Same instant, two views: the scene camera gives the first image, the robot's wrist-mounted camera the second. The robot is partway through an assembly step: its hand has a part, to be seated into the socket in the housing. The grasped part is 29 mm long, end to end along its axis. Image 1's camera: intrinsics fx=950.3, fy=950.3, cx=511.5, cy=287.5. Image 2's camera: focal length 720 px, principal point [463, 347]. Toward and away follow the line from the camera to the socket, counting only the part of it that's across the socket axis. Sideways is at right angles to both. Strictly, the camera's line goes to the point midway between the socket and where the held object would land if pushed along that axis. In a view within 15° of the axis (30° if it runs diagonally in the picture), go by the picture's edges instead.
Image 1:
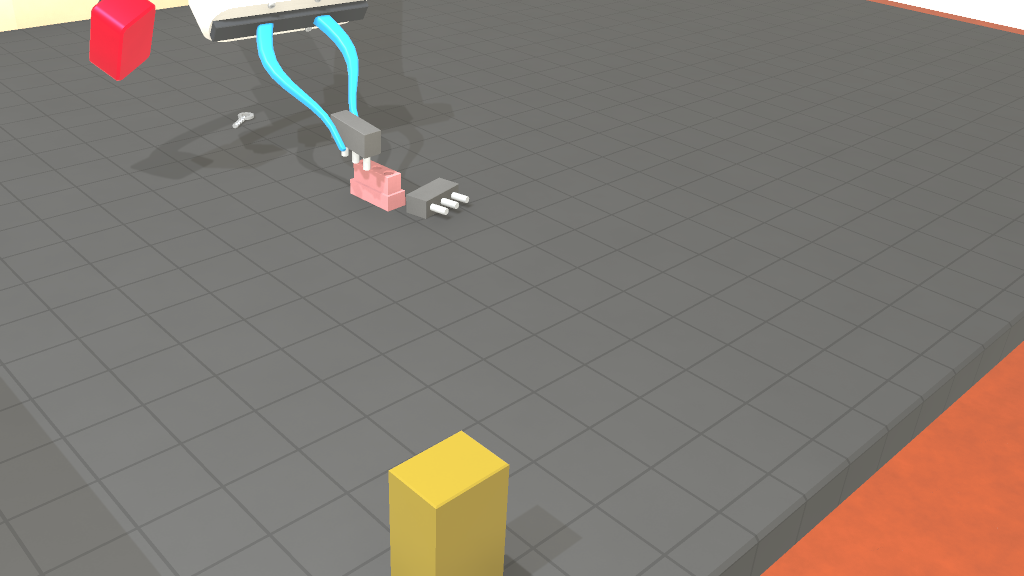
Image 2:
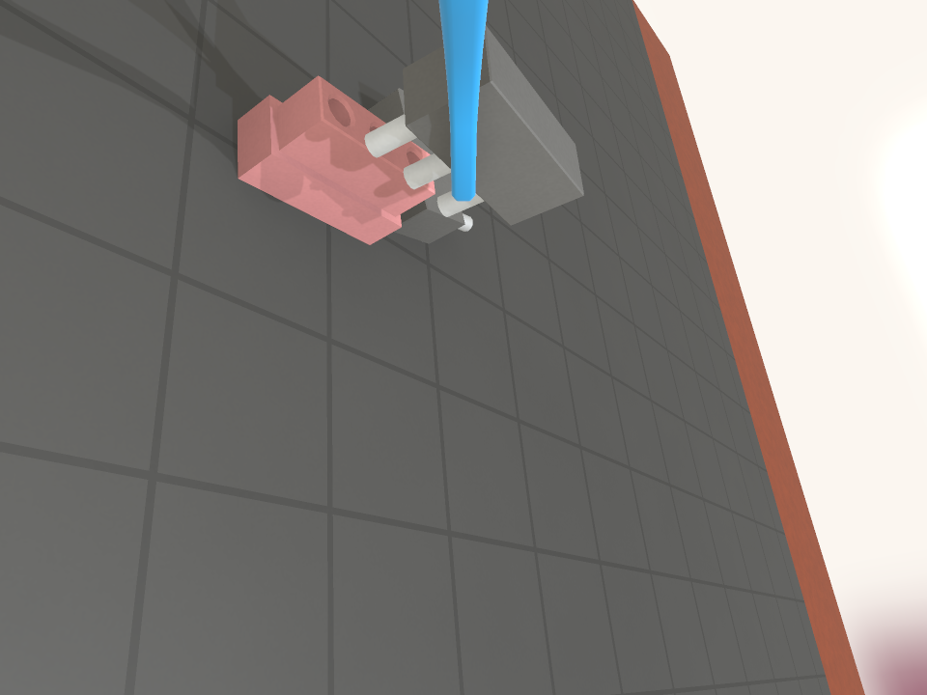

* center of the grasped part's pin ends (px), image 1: [355, 161]
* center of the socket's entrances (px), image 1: [376, 167]
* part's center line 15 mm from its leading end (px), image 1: [355, 141]
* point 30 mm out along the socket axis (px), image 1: [375, 125]
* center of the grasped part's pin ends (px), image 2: [410, 178]
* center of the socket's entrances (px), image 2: [382, 138]
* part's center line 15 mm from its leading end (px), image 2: [474, 147]
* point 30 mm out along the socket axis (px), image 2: [494, 64]
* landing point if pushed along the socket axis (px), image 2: [381, 195]
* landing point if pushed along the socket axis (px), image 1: [356, 172]
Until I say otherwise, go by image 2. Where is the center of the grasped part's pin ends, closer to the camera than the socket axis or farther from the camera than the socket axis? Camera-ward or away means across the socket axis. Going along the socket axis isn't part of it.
closer
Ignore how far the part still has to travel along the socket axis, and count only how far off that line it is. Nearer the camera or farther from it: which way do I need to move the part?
Farther from it.
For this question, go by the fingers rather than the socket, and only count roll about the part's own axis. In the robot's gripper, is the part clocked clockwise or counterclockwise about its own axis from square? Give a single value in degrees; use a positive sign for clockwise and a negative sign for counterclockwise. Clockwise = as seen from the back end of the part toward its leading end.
-7.7
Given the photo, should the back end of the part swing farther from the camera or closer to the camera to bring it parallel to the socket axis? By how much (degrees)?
2.2° closer
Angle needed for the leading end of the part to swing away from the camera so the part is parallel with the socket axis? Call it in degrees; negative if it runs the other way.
+2.2
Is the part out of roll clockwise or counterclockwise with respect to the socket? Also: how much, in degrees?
3.2° clockwise
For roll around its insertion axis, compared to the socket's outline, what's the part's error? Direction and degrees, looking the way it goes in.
Clockwise 3.2°
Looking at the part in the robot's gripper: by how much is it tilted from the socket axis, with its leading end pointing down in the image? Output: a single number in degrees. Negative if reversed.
-5.1
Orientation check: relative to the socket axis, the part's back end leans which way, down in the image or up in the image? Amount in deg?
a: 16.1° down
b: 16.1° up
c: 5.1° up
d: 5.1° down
d
